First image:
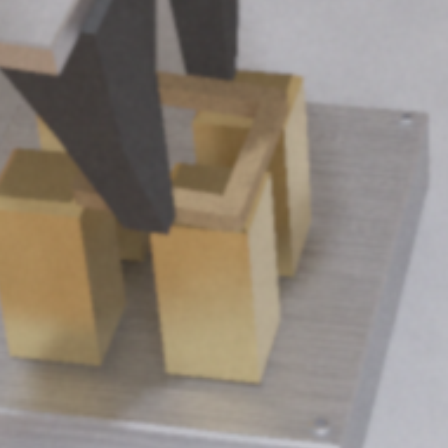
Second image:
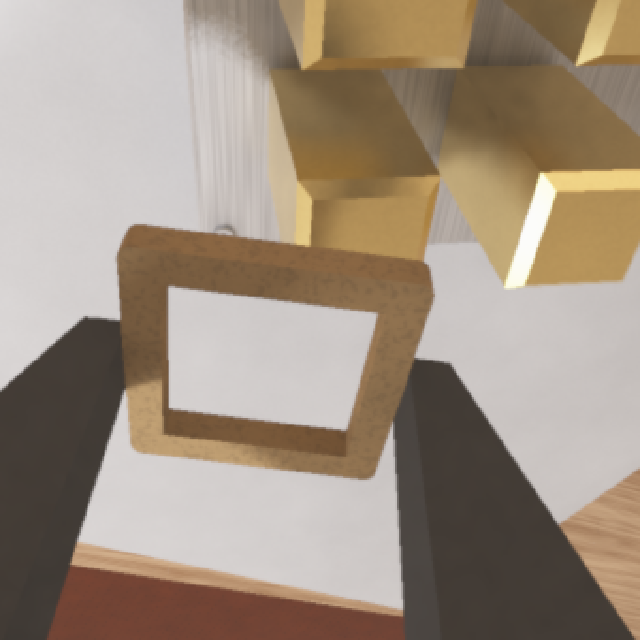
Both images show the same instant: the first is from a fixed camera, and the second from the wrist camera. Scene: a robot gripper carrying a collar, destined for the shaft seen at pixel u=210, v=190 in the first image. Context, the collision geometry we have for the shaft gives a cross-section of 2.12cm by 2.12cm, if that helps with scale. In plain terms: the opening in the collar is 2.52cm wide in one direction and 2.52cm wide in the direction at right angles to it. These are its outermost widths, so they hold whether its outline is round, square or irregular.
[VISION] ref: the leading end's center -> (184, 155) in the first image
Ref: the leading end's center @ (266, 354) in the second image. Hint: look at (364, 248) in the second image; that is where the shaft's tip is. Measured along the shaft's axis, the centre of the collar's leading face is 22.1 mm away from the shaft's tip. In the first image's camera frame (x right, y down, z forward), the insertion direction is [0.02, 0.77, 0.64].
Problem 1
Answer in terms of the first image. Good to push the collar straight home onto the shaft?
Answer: Not yet. Swing the collar's back end 3.1° right and 9.6° farther from the camera, pivoting on its leading end. Twist it 4.8° counterclockwise, as seen from its back end. Shift the collar 5 mm right and 17 mm farther from the camera. Then guide it straight on.
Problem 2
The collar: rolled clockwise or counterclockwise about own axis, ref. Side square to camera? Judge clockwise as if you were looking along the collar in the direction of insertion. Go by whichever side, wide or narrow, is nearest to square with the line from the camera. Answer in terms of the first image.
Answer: Clockwise
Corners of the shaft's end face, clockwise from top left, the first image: (180, 162), (258, 169), (240, 219), (160, 212)
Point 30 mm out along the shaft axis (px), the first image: (199, 73)
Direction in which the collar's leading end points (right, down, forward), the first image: [0.05, 0.65, 0.76]
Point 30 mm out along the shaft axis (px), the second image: (412, 386)
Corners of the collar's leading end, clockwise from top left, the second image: (125, 220), (434, 260), (371, 454), (138, 425)
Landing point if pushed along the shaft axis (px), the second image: (253, 255)
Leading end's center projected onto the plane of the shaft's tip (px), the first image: (192, 242)
